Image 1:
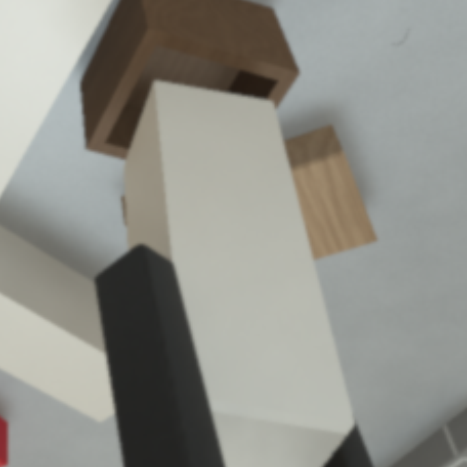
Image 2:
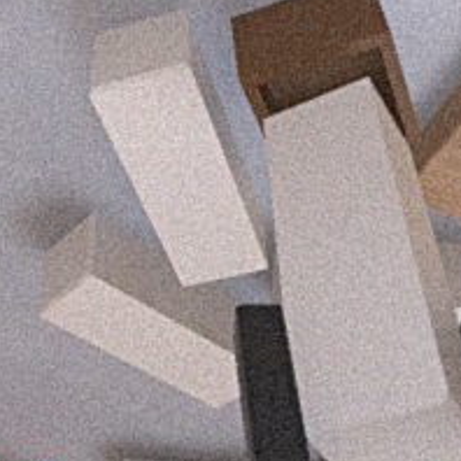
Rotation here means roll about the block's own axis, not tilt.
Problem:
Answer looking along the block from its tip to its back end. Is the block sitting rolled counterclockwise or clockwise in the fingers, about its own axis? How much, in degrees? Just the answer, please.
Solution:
Clockwise, 31 degrees
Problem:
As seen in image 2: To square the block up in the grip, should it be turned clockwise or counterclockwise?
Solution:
Clockwise
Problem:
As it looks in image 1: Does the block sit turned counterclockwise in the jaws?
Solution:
Yes
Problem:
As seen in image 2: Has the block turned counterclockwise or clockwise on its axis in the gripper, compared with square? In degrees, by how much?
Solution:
Counterclockwise, 31 degrees
